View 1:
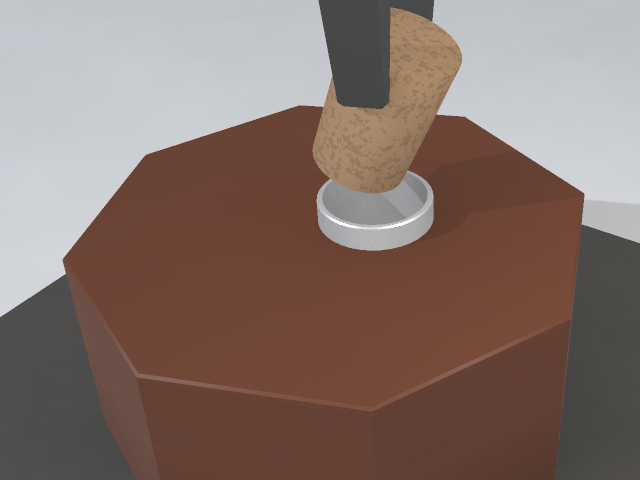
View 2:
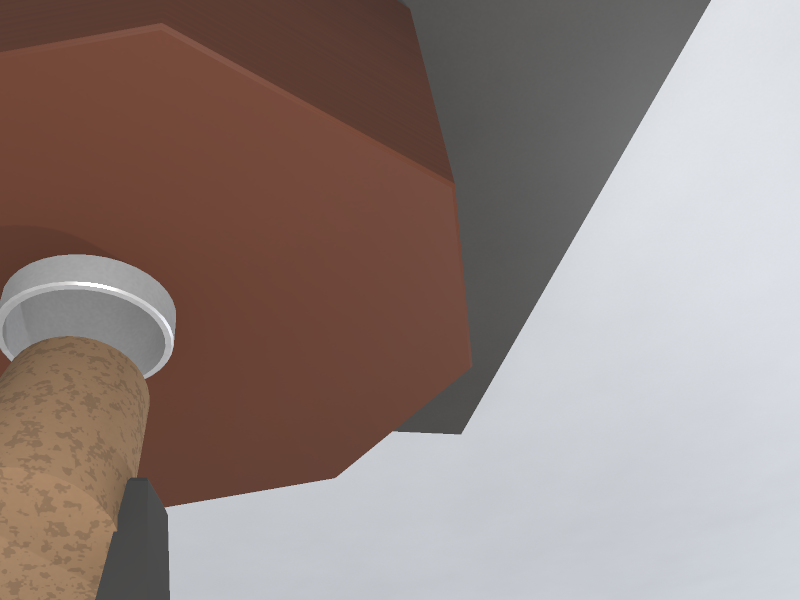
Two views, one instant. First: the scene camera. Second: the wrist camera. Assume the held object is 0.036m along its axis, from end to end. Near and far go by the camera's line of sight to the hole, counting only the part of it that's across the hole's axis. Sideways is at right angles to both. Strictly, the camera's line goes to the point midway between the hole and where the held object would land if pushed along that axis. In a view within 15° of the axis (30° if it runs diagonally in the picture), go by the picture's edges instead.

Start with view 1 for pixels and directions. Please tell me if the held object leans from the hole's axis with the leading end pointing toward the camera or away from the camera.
Away
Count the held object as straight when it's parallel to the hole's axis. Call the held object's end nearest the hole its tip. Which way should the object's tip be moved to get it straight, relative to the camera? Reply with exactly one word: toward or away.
toward
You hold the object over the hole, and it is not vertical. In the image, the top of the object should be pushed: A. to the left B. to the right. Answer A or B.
A
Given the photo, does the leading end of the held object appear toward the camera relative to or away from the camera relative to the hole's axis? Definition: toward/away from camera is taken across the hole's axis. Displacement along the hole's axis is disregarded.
Away
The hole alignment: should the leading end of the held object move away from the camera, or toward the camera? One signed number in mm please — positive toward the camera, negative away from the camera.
3.2
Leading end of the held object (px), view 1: [358, 160]
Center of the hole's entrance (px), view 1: [374, 195]
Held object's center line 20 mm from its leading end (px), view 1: [383, 97]
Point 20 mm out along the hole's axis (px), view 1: [371, 125]
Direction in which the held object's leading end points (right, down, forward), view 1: [-0.27, 0.69, 0.67]
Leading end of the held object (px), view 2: [77, 396]
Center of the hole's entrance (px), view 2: [86, 341]
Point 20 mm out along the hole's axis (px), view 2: [68, 438]
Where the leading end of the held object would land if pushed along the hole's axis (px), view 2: [84, 357]
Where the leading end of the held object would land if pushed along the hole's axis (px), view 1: [360, 189]
